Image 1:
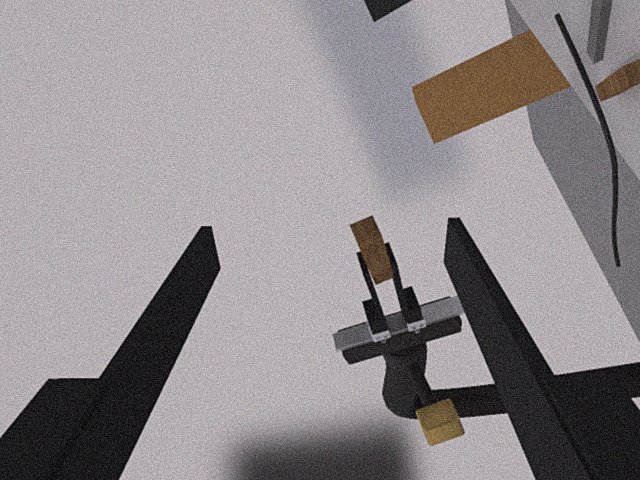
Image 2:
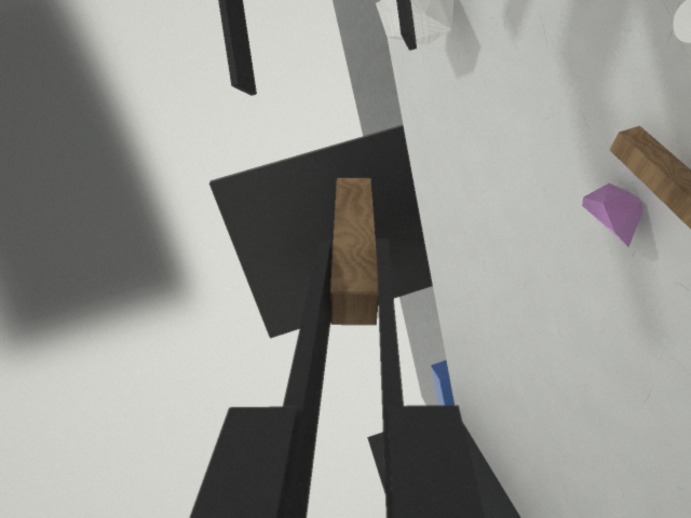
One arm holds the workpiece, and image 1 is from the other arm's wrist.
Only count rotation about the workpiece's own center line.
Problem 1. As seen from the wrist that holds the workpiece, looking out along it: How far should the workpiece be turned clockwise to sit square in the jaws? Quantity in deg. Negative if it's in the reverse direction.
-5
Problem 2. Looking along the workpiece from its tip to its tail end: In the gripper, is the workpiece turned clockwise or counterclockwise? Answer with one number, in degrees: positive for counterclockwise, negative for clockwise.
5
